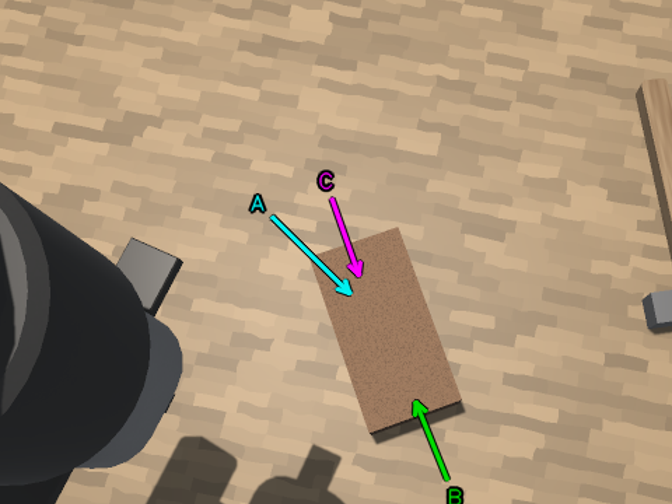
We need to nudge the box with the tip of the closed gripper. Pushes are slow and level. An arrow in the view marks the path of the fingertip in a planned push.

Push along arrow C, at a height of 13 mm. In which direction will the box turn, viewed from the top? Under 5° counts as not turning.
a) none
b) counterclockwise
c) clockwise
a
